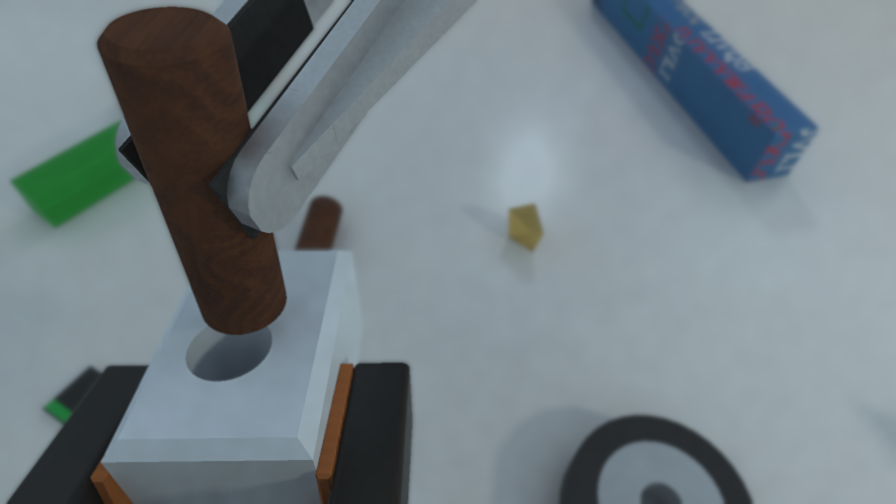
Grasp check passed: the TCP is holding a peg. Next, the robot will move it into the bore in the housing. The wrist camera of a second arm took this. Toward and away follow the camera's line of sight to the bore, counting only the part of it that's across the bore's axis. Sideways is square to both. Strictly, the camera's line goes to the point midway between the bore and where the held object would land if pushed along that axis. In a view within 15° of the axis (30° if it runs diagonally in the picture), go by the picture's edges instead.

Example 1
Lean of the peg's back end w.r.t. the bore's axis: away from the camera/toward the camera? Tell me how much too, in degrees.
5° toward
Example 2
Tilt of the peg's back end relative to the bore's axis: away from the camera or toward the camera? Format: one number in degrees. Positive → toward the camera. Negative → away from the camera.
5
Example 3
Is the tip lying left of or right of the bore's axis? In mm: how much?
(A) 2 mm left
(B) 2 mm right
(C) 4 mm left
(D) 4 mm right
D
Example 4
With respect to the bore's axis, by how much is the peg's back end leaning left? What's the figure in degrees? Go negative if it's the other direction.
-1
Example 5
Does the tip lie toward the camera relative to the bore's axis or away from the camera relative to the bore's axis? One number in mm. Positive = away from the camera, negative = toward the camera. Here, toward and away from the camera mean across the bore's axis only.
3
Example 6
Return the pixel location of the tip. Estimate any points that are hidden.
(246, 306)
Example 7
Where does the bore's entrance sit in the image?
(229, 347)
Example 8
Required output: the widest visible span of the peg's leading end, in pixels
72
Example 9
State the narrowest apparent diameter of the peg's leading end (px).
50
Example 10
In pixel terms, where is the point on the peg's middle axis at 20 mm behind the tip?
(217, 209)
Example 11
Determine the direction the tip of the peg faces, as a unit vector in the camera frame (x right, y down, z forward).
[-0.06, 0.71, 0.70]
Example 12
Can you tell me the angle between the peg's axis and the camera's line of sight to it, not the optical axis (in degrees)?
42
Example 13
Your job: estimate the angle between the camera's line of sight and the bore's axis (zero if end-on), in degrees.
44
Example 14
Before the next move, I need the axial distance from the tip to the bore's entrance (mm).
5
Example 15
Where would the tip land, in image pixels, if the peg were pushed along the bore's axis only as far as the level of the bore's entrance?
(252, 325)
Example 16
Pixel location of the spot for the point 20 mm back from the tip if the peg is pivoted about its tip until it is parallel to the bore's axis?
(210, 203)
